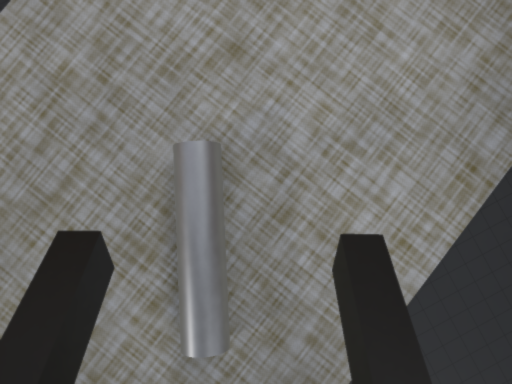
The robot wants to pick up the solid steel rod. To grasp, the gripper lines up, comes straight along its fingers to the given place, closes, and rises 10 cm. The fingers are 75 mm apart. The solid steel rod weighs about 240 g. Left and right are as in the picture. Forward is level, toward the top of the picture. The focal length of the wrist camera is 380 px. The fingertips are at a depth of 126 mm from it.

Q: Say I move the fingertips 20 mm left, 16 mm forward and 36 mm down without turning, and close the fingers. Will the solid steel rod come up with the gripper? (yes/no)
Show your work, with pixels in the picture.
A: Open fingertips: (96, 202) and (271, 204)
Their height above the table: 14 mm
Way in: clear.
The fingers overlap it by 19 mm from their tips.
Width at the pads: 21 mm
Once gripped, the pads press on it about 10° from head-on.
Weight: about 240 g
Center of mass: (201, 245)
The pads can hold that.
Answer: yes

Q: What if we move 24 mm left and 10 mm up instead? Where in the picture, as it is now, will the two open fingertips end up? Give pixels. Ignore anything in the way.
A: (17, 248) and (262, 251)
